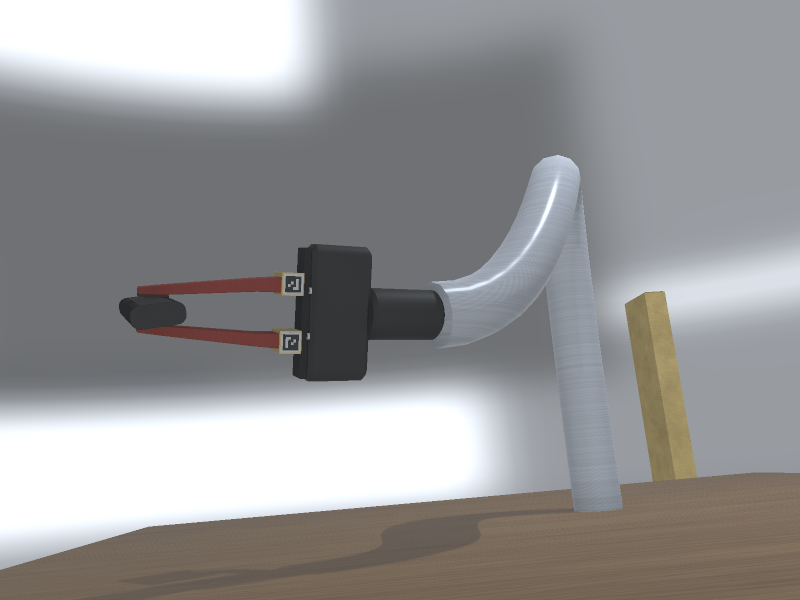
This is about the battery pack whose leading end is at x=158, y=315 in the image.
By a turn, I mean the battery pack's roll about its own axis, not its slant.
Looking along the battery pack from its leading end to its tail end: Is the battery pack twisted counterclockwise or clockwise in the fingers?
counterclockwise
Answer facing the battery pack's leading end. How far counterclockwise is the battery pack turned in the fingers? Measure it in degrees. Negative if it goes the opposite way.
9
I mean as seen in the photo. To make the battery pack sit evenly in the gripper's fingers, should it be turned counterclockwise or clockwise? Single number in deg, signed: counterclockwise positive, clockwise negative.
-9
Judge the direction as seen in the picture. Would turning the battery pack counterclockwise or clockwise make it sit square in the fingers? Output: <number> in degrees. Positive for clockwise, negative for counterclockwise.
9
